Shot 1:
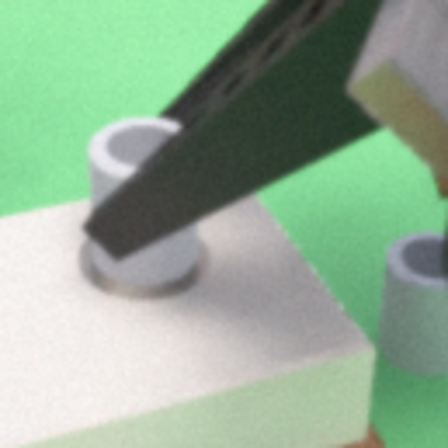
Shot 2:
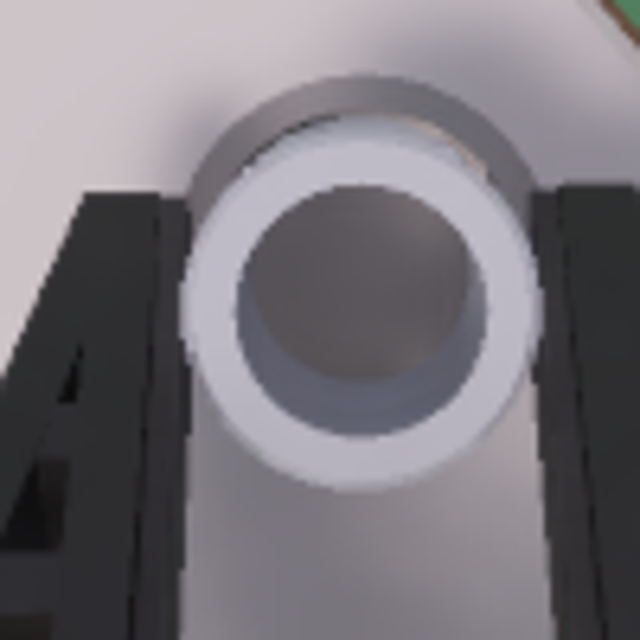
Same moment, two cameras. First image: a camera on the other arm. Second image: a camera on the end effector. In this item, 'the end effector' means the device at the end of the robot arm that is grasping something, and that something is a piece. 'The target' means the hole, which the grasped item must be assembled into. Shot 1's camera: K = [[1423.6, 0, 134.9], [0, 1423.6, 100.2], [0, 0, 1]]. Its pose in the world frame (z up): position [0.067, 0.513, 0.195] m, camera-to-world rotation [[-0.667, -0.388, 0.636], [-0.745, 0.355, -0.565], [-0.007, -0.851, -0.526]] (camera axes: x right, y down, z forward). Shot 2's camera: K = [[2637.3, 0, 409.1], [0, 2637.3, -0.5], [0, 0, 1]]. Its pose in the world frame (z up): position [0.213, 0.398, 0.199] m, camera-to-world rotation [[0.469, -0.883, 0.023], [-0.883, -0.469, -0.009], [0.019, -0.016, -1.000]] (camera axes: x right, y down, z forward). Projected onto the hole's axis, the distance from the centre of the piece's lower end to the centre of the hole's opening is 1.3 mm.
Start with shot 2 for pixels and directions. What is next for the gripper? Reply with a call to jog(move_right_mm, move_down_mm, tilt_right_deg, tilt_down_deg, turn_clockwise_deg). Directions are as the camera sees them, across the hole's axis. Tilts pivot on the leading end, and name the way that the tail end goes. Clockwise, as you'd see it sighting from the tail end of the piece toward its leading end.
jog(0.1, -0.2, 0, 0, 0)
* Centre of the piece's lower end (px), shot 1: (144, 251)
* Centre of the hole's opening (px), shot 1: (143, 257)
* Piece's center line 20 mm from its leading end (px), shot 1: (144, 147)
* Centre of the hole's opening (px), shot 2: (363, 268)
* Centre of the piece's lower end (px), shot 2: (360, 273)
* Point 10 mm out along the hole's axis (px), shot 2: (363, 284)
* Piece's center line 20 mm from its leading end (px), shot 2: (361, 310)
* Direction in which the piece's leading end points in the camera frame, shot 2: [-0.02, 0.02, 1.00]
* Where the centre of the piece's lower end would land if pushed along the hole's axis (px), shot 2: (360, 271)
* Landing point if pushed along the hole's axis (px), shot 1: (144, 258)
